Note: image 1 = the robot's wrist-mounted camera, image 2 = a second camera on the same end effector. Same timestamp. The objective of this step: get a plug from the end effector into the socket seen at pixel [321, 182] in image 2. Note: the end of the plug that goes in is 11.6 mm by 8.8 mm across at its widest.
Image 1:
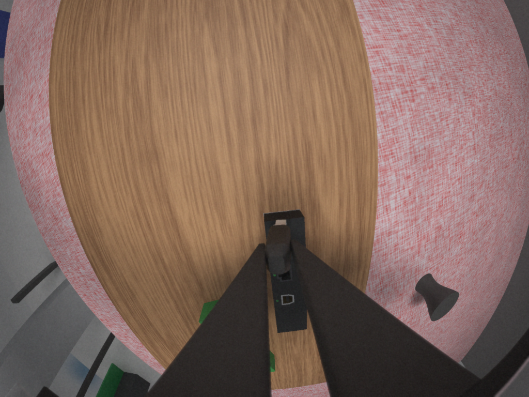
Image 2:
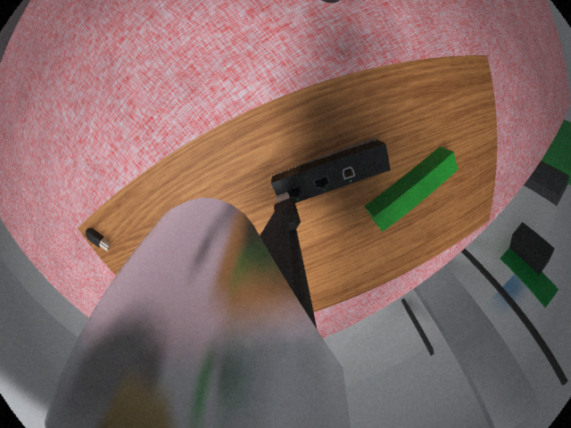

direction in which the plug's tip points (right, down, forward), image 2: [-0.14, -0.59, 0.79]
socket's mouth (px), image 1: [285, 273]
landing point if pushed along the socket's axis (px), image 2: [282, 196]
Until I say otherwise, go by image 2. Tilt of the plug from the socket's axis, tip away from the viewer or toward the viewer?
toward
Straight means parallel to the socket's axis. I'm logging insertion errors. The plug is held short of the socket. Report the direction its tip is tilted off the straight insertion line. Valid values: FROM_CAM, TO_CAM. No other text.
TO_CAM
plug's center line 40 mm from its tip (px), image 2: [288, 224]
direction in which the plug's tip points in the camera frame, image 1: [0.13, -0.30, 0.94]
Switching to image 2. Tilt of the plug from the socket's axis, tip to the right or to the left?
left
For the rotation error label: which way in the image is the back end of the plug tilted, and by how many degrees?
Right, 5°
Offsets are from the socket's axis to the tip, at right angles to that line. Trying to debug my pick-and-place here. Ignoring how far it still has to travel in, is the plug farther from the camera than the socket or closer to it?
Farther
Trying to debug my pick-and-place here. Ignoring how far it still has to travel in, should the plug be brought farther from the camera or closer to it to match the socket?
Closer
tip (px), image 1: [281, 227]
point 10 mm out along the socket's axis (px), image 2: [323, 186]
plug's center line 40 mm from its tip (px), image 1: [277, 261]
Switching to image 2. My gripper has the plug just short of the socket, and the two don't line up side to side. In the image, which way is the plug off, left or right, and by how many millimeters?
Left, 38.2 mm
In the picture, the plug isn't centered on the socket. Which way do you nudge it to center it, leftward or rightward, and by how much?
Rightward, 38.2 mm
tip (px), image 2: [282, 196]
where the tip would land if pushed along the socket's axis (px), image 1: [281, 226]
